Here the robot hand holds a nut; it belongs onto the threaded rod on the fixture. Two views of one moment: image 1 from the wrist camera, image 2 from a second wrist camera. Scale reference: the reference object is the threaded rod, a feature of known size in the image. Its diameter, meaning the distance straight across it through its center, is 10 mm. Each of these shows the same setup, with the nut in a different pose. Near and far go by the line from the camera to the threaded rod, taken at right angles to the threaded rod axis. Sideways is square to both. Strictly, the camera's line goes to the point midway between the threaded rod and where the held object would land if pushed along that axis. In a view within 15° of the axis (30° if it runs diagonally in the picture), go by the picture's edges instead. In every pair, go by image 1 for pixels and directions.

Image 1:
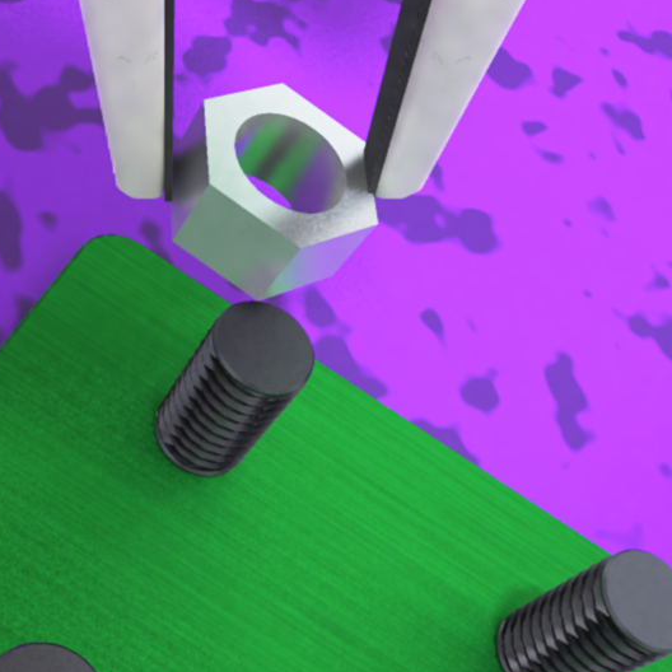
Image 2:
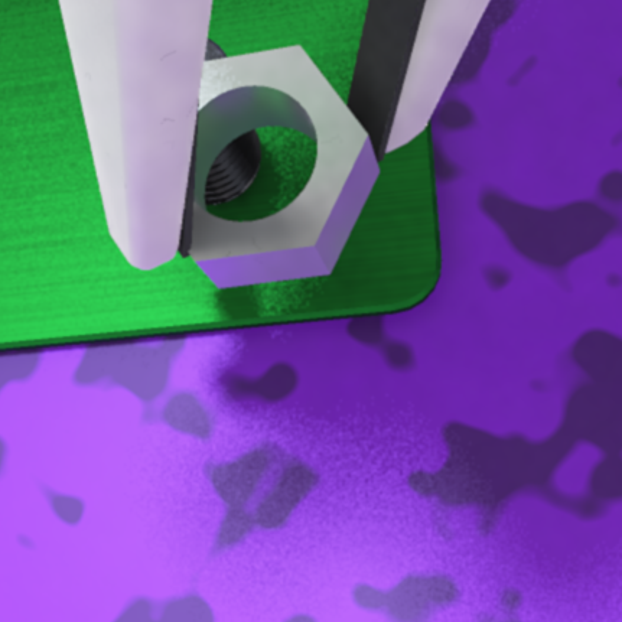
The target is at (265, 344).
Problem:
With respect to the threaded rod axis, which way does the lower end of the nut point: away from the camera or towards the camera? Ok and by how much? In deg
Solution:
2° towards
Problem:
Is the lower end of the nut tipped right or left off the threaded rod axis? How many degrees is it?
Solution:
3° left
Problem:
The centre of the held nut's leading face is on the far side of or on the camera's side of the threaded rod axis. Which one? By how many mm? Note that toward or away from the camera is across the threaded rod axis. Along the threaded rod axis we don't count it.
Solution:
11 mm to the far side
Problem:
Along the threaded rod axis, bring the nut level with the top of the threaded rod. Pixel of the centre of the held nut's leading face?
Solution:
(246, 224)
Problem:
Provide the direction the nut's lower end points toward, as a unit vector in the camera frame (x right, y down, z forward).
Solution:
[-0.37, 0.46, 0.81]

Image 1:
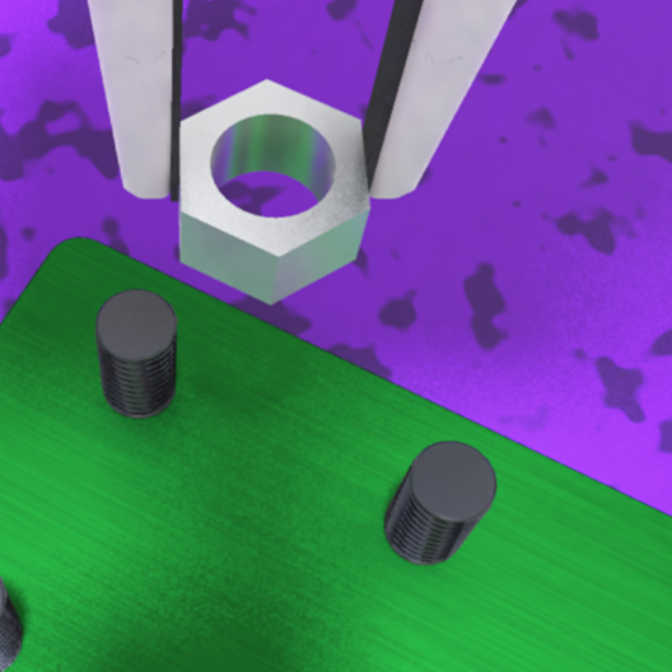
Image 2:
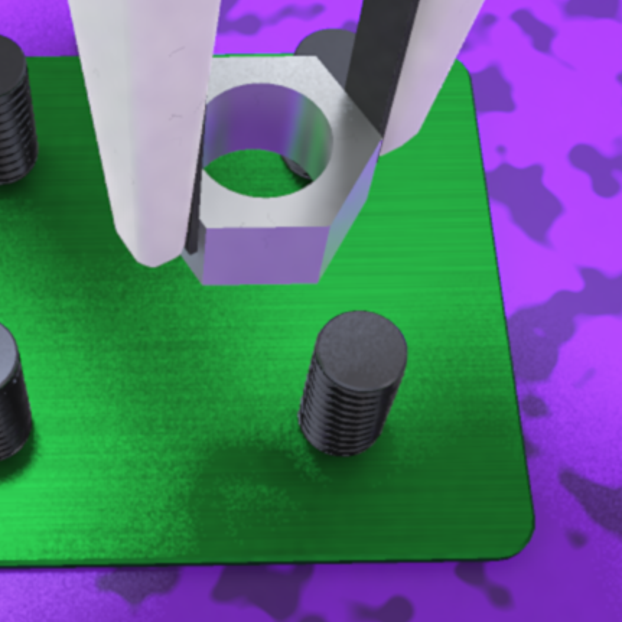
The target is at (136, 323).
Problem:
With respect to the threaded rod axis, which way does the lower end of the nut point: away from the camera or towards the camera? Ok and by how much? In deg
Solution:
0°
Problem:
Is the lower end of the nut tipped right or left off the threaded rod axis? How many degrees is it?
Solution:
0°
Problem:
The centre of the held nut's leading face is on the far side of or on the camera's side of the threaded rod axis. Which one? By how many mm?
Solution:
4 mm to the camera's side
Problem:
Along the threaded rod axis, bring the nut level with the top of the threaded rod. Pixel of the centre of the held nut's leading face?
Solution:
(244, 360)
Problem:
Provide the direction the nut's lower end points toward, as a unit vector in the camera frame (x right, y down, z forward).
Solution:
[0.00, 0.41, 0.91]

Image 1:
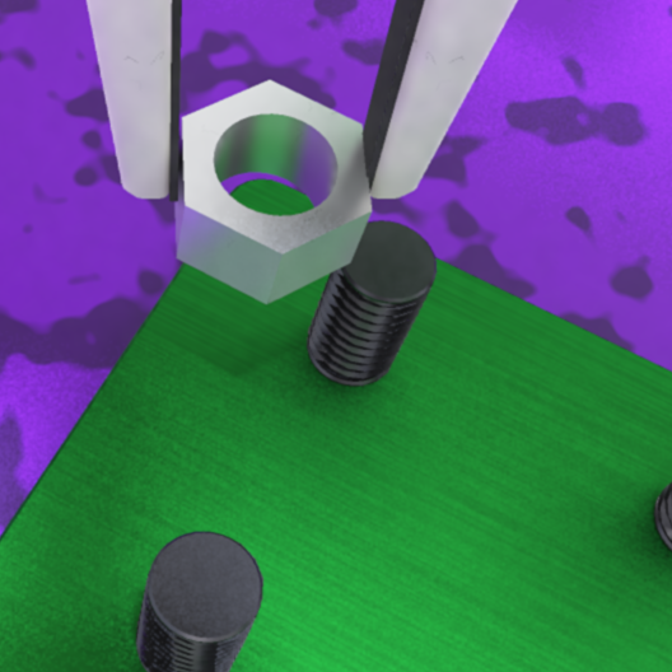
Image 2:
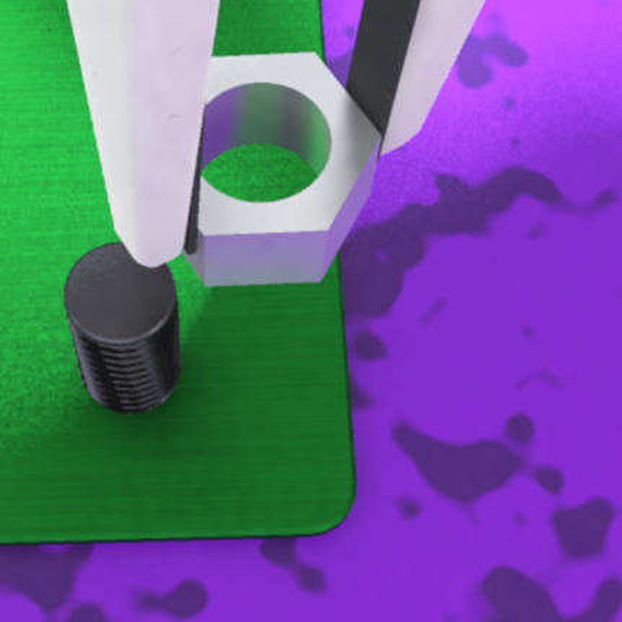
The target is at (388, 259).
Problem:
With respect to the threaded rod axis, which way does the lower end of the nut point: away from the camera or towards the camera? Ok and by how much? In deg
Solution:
2° away
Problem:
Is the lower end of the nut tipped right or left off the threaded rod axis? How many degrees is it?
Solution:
1° left
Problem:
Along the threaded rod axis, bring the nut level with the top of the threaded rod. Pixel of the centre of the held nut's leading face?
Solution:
(253, 247)
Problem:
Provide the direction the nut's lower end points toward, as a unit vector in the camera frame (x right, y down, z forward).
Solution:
[-0.08, 0.43, 0.90]

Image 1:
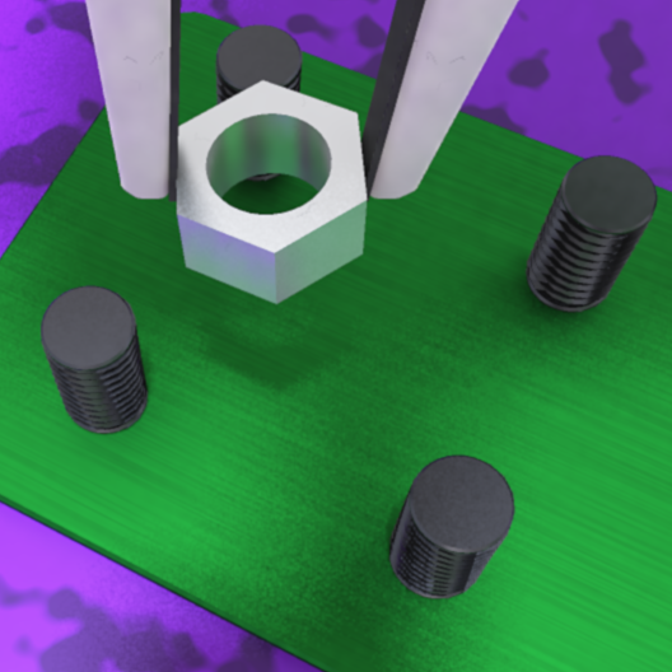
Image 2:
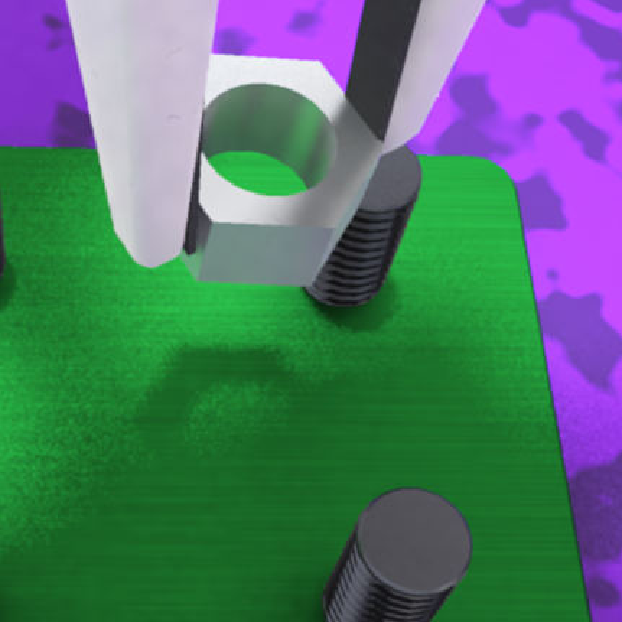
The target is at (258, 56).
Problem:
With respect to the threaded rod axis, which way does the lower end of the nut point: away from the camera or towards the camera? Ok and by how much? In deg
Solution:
2° towards
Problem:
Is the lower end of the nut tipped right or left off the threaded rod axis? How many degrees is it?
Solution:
3° right
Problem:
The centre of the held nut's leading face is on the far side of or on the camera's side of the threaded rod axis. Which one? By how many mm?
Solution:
29 mm to the camera's side
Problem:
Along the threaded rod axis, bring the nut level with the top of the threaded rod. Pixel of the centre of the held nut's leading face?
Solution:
(268, 281)
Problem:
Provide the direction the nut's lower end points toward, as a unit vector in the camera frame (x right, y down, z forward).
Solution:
[0.11, 0.44, 0.89]

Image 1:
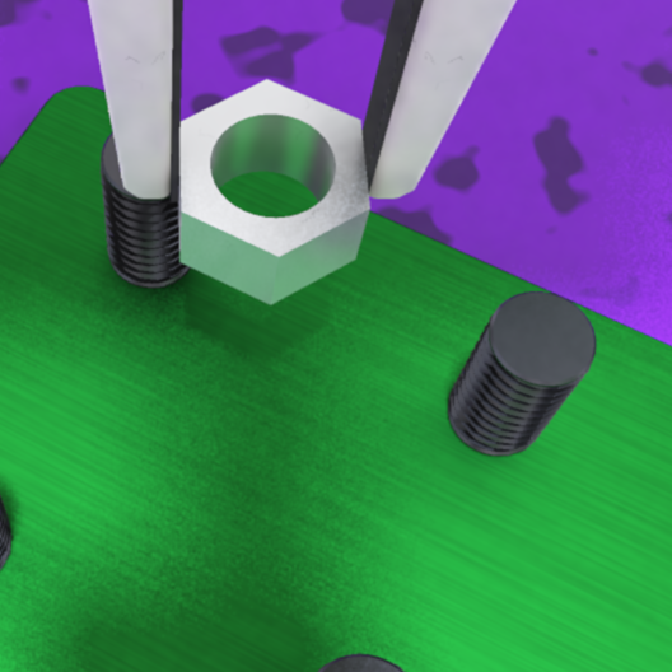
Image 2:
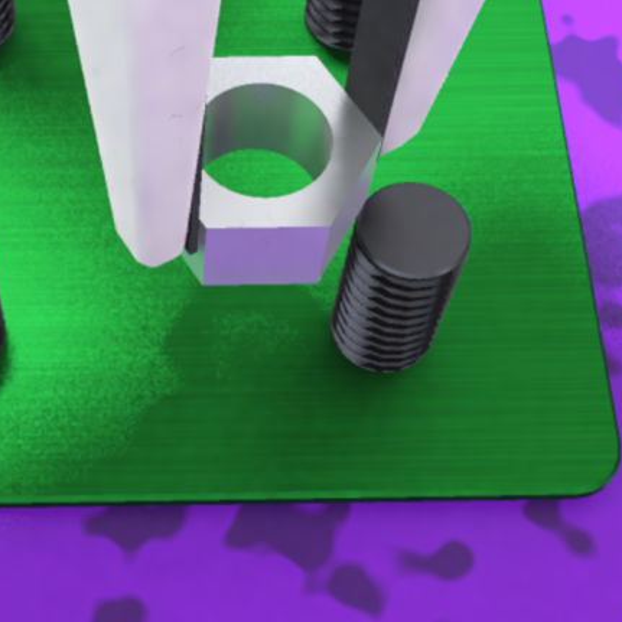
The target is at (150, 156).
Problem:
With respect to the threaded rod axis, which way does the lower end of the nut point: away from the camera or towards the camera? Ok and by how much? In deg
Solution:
0°
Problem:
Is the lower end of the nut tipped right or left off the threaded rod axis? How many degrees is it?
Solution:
0°
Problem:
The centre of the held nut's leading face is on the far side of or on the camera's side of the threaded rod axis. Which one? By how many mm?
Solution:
7 mm to the camera's side
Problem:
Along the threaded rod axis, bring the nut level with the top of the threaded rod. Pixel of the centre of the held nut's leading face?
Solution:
(263, 226)
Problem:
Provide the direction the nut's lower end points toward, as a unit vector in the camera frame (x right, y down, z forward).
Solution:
[0.00, 0.41, 0.91]

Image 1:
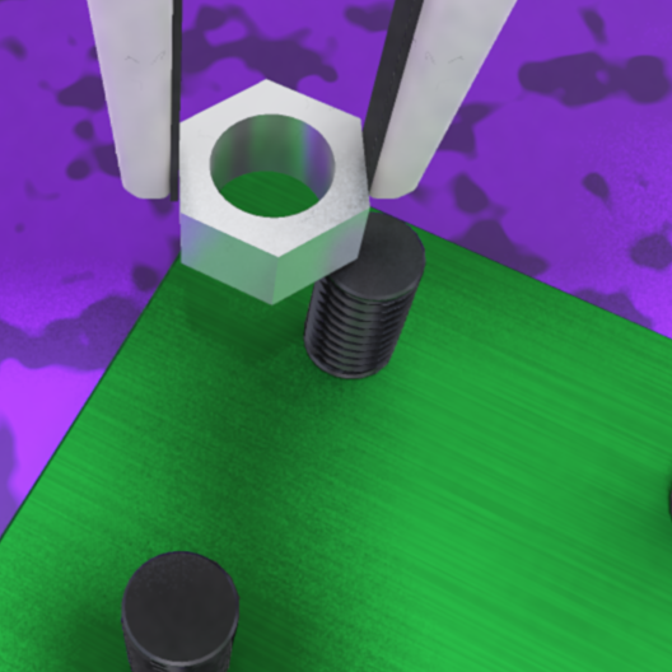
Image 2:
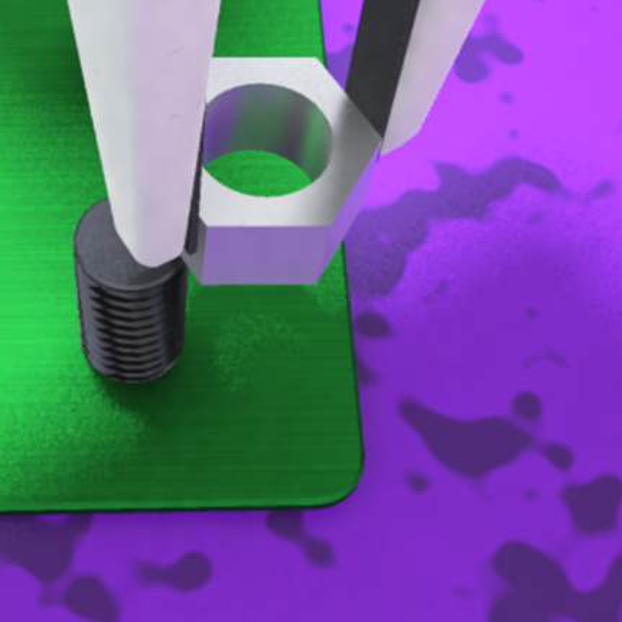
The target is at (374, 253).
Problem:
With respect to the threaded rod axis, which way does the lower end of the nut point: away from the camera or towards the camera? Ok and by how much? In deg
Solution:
0°
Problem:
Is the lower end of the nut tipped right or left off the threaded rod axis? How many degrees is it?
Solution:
1° right
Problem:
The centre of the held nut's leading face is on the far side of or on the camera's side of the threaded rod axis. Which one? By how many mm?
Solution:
0 mm
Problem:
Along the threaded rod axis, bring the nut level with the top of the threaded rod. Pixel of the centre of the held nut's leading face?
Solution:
(265, 227)
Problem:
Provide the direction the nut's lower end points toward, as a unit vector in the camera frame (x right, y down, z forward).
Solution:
[0.02, 0.41, 0.91]
